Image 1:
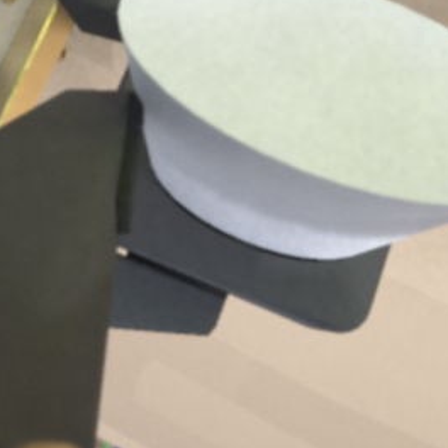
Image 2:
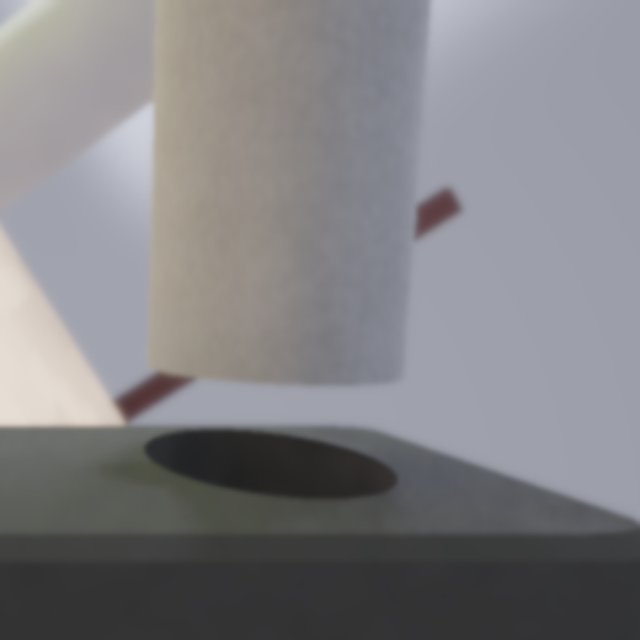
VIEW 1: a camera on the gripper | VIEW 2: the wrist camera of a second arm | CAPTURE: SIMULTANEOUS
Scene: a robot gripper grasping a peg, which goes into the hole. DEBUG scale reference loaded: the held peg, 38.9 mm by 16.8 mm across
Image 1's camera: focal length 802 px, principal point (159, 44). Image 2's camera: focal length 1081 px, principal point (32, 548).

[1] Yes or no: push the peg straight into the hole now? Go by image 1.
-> Yes. It's lined up and straight, so push it straight in.
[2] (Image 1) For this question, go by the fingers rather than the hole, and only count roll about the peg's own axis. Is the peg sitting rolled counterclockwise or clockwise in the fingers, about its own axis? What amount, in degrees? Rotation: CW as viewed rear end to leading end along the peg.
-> Clockwise, 21 deg
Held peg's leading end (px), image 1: (260, 191)
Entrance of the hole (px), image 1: (257, 197)
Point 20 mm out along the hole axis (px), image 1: (269, 179)
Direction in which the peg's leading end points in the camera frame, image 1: [0.03, 0.31, 0.95]
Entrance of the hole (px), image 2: (258, 455)
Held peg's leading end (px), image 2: (262, 368)
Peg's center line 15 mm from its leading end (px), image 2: (271, 157)
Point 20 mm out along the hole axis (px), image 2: (270, 180)
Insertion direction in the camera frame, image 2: [0.00, 0.98, 0.21]
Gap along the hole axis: 0.7 cm
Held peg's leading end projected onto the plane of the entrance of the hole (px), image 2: (258, 455)
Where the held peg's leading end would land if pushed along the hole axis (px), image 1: (257, 197)
